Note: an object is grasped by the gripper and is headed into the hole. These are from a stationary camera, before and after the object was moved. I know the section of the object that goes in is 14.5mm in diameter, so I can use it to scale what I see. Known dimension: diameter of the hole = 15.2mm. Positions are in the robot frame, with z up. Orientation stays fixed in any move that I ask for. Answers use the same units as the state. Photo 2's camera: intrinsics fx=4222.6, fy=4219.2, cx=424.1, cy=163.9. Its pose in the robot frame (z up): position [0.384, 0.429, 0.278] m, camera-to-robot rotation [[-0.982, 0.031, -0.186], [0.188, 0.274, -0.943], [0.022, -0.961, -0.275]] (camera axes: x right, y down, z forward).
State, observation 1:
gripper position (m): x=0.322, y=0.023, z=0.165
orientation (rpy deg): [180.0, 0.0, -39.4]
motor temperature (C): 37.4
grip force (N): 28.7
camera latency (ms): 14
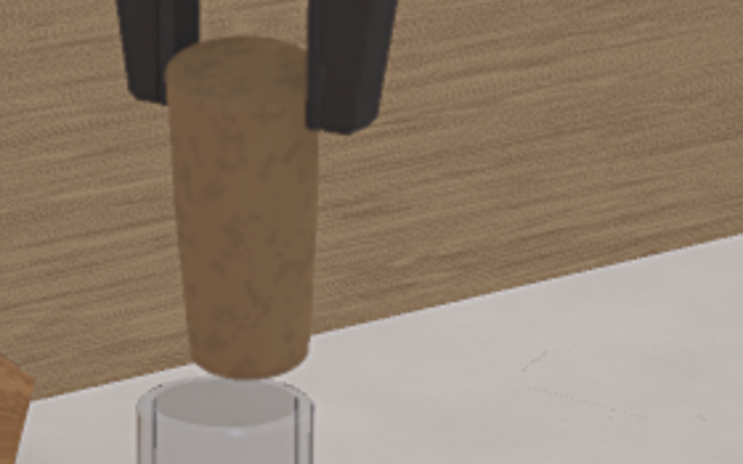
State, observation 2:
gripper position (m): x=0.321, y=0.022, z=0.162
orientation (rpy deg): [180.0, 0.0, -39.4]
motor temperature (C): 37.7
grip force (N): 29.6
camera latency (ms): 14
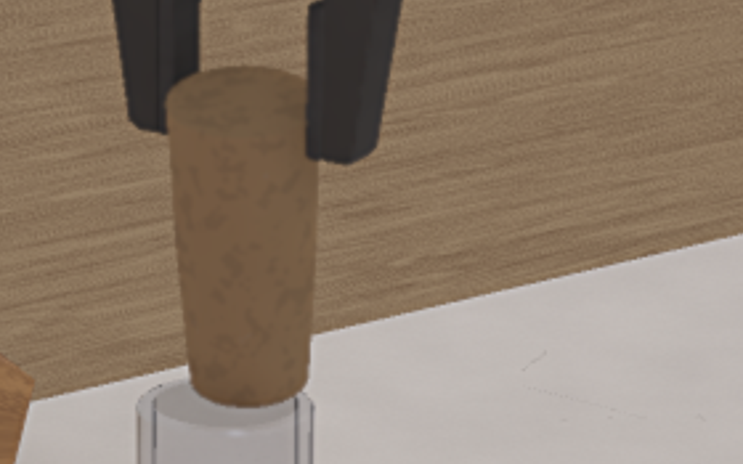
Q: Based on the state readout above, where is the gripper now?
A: x=0.321, y=0.022, z=0.162

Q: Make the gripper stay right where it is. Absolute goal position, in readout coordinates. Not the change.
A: x=0.321, y=0.022, z=0.162
